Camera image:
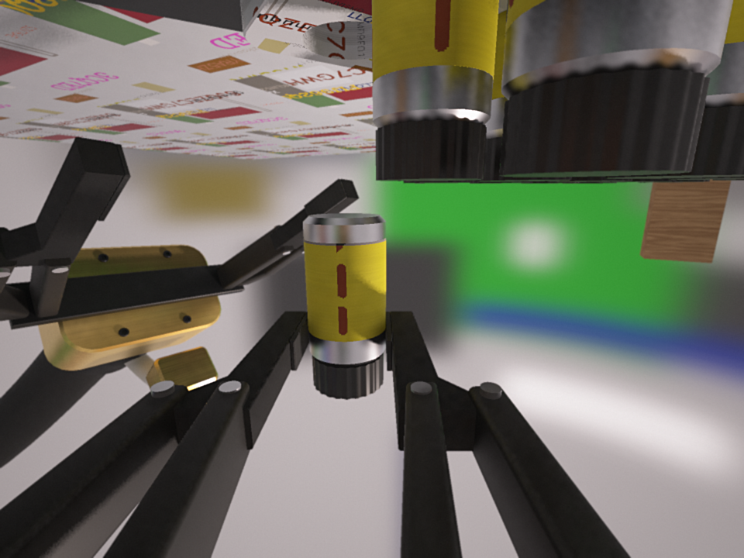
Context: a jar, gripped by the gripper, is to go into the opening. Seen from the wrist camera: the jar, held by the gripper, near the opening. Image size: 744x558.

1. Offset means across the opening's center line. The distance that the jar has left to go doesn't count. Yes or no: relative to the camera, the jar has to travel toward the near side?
No
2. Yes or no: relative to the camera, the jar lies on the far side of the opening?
No
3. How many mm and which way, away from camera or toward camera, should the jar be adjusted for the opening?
3.5 mm away from the camera.
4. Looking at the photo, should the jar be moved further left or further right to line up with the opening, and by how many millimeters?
Further right, 3.1 mm
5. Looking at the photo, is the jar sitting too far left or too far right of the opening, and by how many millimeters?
Too far left, 3.1 mm
